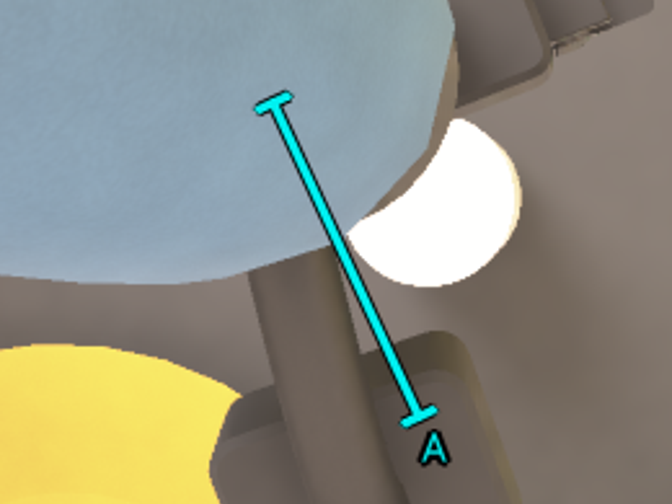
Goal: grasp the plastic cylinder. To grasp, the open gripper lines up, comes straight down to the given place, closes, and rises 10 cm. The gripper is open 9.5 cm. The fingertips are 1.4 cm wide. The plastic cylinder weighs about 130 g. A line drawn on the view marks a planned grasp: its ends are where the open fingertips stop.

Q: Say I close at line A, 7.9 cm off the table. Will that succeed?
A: No.
